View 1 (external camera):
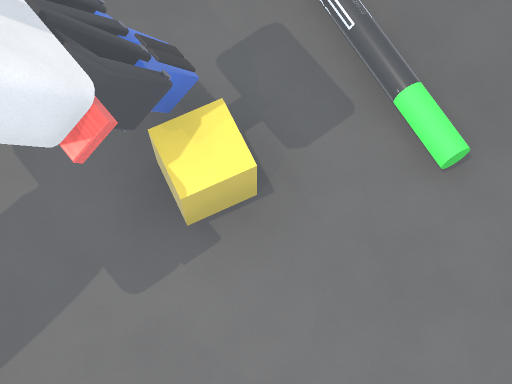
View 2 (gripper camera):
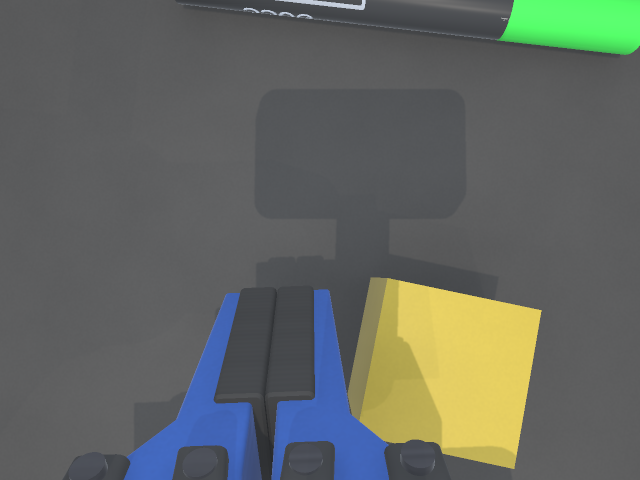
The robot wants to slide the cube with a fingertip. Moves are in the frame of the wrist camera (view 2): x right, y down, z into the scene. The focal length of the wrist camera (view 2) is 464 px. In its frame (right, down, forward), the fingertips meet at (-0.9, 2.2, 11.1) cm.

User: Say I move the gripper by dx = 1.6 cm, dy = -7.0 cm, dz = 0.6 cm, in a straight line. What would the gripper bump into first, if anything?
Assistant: Nothing

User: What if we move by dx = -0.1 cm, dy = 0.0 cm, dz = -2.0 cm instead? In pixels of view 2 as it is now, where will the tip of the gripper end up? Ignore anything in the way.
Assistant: (268, 351)

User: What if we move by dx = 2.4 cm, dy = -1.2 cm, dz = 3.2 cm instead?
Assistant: (367, 273)

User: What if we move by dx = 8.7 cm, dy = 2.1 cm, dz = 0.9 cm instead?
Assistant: (619, 407)

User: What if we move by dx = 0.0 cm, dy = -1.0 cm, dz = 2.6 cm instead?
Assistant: (288, 280)

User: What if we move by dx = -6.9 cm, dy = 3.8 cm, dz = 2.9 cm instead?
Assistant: (58, 436)
